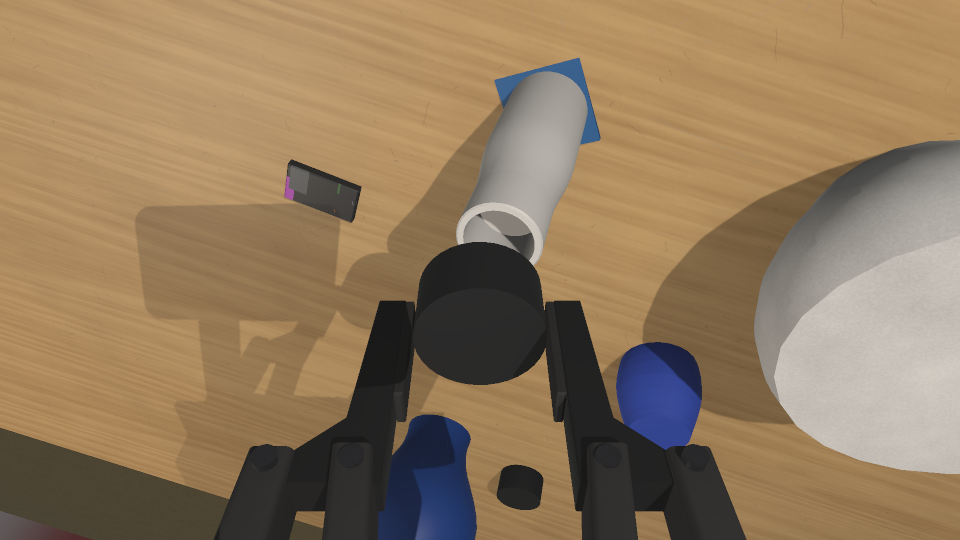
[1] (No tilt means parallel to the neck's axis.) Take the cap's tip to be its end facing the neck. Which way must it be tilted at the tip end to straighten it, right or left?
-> right
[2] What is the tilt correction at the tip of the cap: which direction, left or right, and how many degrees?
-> Right, 13°
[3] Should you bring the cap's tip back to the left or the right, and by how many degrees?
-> The right, 13°
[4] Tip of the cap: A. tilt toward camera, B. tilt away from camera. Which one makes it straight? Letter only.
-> A
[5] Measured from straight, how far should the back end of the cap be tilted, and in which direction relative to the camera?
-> 4°, away from the camera
